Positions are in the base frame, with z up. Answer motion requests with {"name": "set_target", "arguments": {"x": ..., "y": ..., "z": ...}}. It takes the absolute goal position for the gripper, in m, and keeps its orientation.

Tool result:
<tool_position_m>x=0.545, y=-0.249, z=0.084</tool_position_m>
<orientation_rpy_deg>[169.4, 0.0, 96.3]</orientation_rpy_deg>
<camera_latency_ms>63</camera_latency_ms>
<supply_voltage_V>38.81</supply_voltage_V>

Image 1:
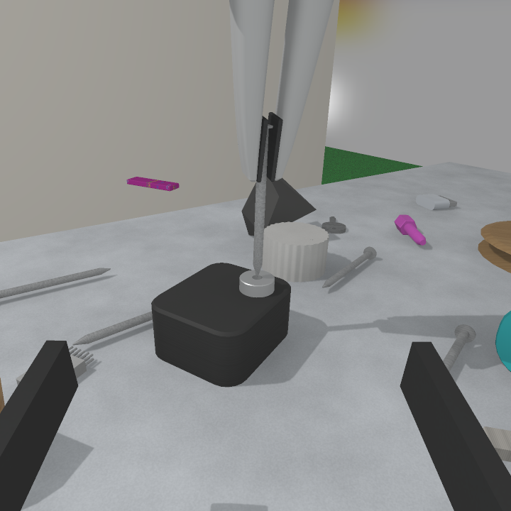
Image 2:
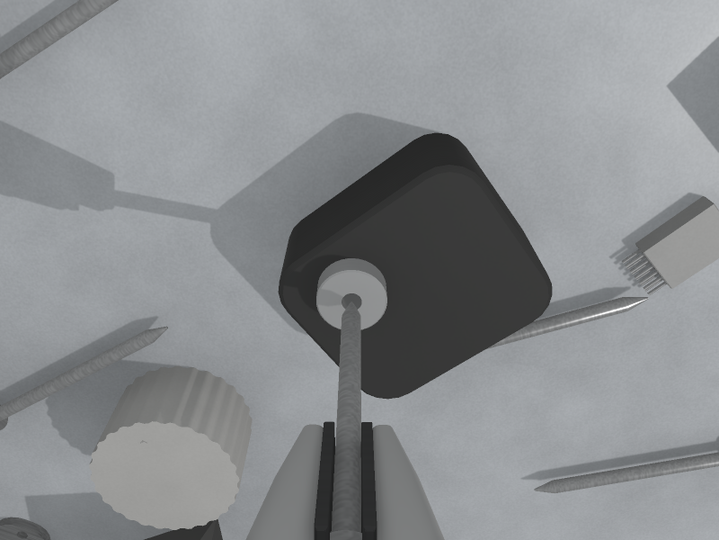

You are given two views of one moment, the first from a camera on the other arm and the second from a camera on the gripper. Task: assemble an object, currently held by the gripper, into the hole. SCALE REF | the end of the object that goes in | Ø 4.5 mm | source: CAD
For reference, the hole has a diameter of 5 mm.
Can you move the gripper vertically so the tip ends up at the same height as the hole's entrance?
{"name": "set_target", "arguments": {"x": 0.545, "y": -0.249, "z": 0.084}}
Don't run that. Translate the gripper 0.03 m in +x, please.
{"name": "set_target", "arguments": {"x": 0.575, "y": -0.249, "z": 0.084}}
